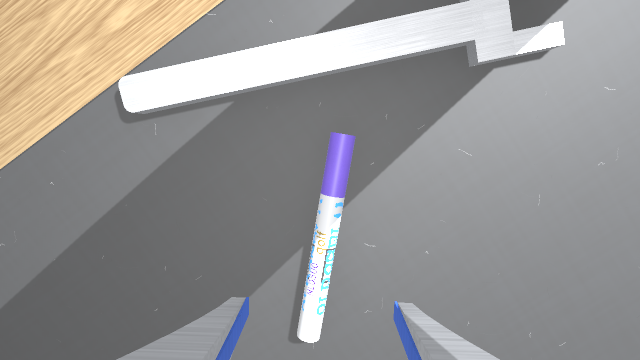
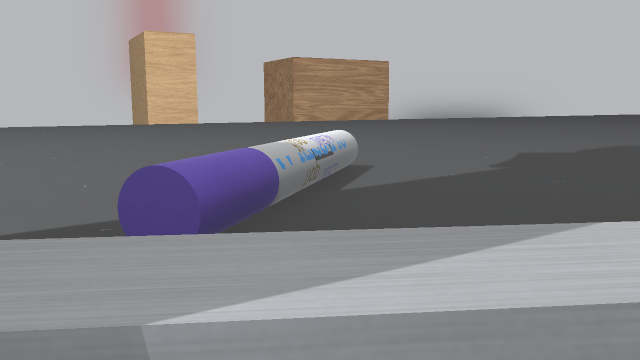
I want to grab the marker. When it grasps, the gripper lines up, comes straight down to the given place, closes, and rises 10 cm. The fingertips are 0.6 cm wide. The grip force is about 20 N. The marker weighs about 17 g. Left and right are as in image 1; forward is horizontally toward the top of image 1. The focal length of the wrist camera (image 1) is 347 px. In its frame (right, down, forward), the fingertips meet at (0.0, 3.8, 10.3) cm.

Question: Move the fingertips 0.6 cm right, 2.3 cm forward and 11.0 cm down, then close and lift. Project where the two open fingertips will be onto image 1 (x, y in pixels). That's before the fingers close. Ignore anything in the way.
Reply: (297, 181) and (369, 183)

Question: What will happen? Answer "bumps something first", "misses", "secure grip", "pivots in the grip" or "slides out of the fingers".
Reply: misses

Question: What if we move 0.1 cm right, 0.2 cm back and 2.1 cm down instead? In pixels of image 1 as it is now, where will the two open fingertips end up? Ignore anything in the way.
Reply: (264, 282) and (384, 285)

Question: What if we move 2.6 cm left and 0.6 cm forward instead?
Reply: (161, 285) and (306, 290)

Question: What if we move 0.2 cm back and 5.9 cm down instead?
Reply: (277, 247) and (369, 249)

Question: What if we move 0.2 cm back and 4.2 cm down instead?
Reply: (271, 261) and (374, 264)

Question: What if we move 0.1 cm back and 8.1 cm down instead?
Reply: (282, 233) and (364, 236)

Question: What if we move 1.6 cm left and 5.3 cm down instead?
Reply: (240, 248) and (335, 251)
